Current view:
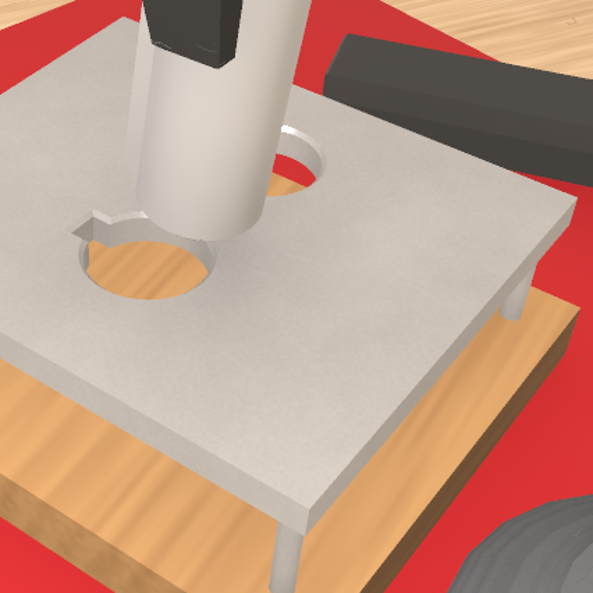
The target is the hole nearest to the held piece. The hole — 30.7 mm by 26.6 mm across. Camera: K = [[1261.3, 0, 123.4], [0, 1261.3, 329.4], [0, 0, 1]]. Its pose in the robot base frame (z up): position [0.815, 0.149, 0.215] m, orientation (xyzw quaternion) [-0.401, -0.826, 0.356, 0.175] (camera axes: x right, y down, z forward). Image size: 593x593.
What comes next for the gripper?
Swing the held piece's top 5° to the left and 4° away from the viewer, pivoting on its leading end. Move the held piece 10 mm to the left and 4 mm toward the viewer. Then slide it straight in.

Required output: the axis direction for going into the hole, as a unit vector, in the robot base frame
[0.00, 0.00, -1.00]

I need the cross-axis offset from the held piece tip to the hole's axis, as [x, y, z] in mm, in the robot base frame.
[8.9, -6.1, 0.0]
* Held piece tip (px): [199, 200]
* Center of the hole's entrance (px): [147, 253]
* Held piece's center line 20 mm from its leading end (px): [213, 121]
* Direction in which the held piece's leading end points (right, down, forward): [-0.09, 0.67, 0.73]
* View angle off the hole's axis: 50°
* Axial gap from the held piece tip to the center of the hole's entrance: 11 mm
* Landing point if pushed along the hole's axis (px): [196, 243]
